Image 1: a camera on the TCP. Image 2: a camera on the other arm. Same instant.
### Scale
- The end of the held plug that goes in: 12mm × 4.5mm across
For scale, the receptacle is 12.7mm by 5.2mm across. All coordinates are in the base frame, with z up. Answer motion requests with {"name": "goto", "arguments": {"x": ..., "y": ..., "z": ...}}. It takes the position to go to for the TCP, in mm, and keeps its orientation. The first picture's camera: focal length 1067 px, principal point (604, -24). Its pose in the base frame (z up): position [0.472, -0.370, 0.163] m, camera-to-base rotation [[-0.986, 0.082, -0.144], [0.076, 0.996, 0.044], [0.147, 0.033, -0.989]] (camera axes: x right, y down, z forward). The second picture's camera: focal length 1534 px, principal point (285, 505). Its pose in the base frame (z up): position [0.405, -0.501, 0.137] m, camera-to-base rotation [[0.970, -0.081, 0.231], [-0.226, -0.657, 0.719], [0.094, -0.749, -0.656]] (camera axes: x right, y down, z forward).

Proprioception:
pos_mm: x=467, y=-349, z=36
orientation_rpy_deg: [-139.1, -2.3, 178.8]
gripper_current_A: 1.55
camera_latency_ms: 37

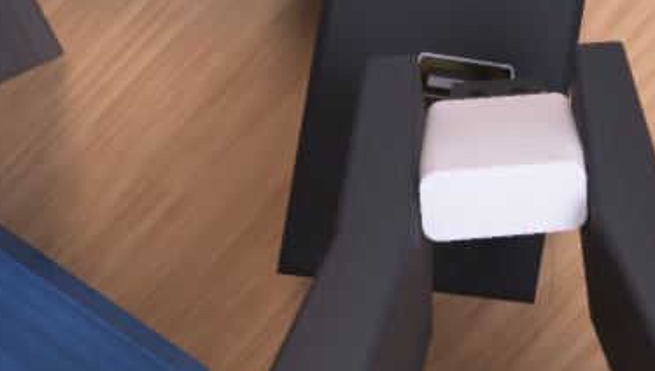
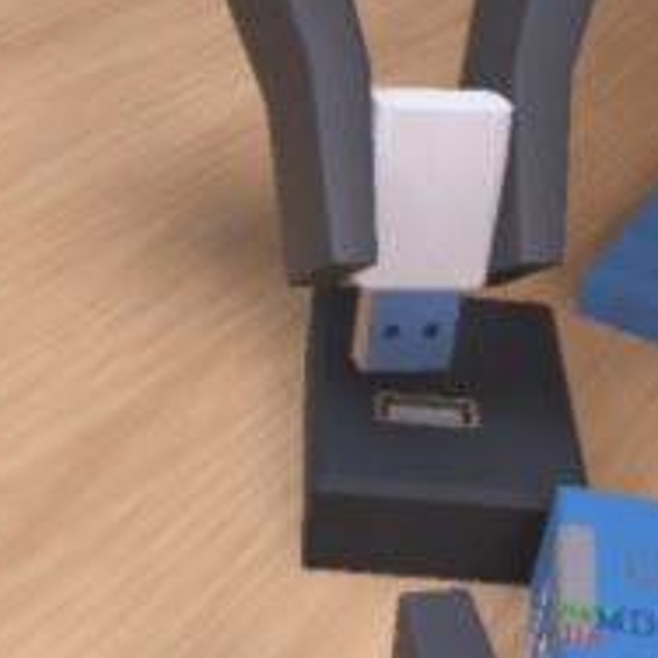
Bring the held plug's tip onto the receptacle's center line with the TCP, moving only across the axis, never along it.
{"name": "goto", "arguments": {"x": 471, "y": -351, "z": 36}}

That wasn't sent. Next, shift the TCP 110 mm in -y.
{"name": "goto", "arguments": {"x": 467, "y": -459, "z": 36}}
